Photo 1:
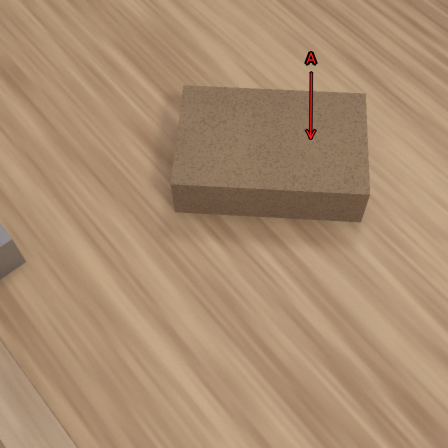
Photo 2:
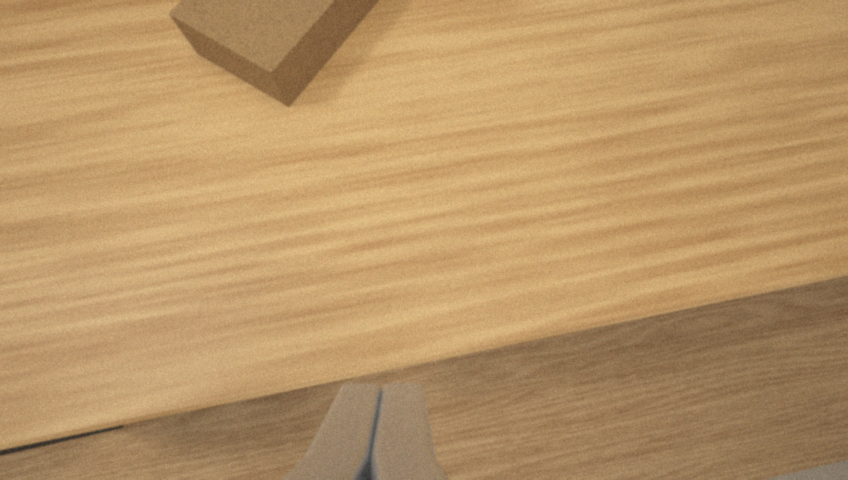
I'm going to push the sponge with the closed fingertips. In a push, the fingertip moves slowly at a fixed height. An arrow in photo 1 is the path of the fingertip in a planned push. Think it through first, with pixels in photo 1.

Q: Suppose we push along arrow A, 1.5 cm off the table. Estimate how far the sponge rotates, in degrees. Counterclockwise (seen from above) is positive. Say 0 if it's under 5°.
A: Center of mass: (270, 152)
Path: (311, 72) to (310, 138)
Looking along the push, its line passes 2.1 cm left of the center of mass.
Pushing on the left turns it clockwise.
Answer: -23
